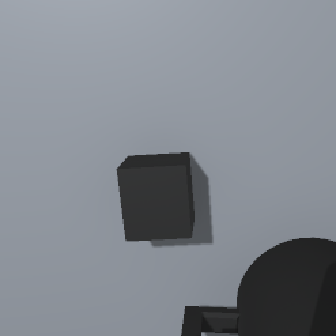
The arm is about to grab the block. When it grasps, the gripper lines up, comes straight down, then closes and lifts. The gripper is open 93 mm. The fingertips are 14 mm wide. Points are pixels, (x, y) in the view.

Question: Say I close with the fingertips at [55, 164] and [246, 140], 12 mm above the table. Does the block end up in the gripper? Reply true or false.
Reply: true
